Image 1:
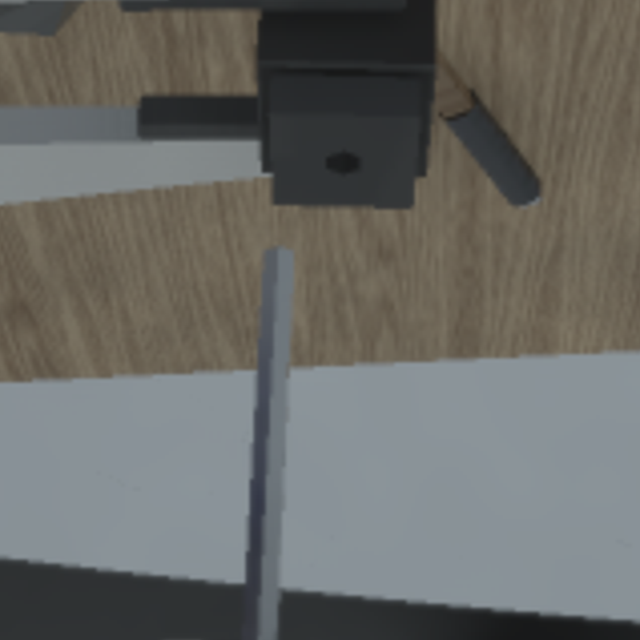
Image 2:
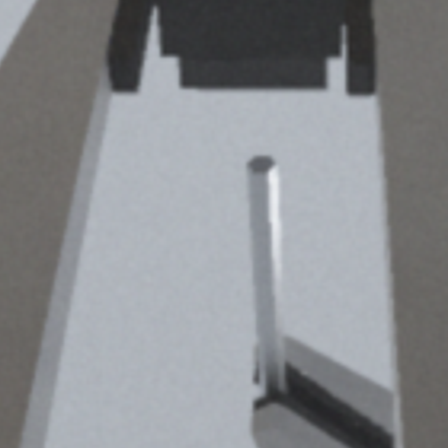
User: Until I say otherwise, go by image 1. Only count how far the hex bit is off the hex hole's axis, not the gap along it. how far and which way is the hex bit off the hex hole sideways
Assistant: 6 mm left
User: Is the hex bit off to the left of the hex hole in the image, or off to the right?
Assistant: It's off to the left.
